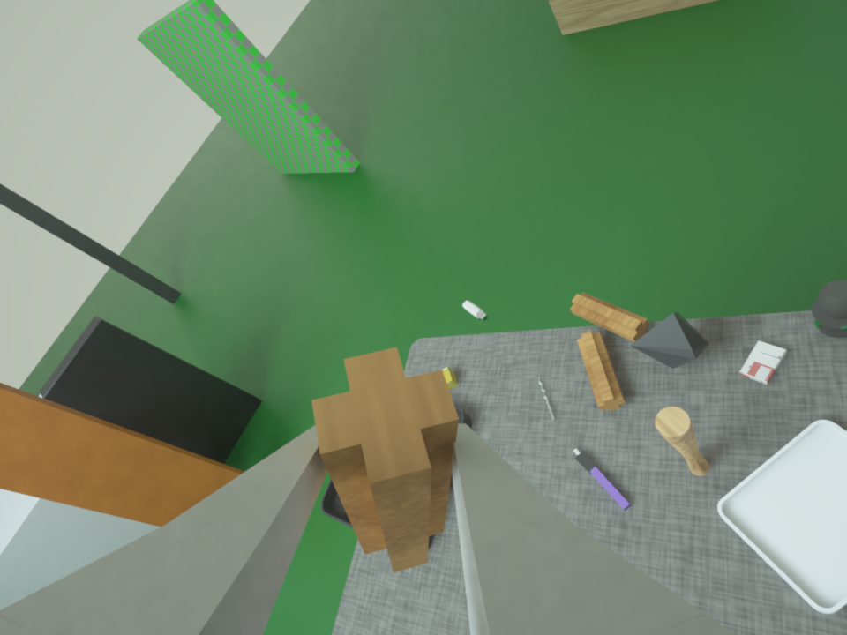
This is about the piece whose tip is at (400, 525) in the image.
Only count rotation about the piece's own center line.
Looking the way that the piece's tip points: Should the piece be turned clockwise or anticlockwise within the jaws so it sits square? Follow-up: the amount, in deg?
Clockwise, 15.1°
